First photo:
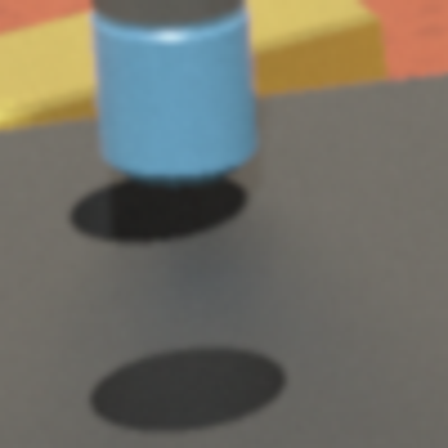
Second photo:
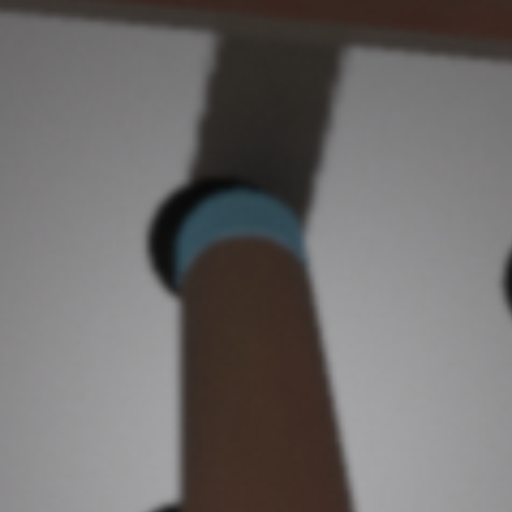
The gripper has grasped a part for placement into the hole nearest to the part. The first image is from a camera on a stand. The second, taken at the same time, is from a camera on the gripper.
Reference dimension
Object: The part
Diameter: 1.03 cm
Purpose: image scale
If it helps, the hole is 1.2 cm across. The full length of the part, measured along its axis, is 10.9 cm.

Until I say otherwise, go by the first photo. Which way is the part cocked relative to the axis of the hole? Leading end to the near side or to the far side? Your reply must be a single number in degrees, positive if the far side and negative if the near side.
-1
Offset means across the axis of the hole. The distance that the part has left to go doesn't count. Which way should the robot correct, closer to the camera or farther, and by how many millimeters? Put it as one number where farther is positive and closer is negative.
-1 mm
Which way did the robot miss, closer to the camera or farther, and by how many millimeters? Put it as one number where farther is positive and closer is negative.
+1 mm
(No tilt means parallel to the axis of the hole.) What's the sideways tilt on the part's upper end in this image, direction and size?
Right, 4°
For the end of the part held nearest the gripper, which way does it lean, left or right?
right
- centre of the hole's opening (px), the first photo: [158, 206]
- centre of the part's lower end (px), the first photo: [180, 161]
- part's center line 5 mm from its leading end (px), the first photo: [175, 87]
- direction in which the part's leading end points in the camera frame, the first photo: [0.00, 0.82, 0.57]
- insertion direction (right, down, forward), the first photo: [0.07, 0.81, 0.58]
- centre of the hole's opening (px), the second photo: [219, 245]
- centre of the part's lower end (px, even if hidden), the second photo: [241, 249]
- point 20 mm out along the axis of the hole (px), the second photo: [205, 339]
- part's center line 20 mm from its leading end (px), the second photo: [251, 344]
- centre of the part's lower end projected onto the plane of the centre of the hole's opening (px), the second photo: [243, 238]
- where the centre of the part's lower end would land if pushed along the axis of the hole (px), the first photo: [185, 198]
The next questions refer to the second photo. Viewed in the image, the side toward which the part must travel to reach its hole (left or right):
Left
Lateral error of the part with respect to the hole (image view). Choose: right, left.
Right
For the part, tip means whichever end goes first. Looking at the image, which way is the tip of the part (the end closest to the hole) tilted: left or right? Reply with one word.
left
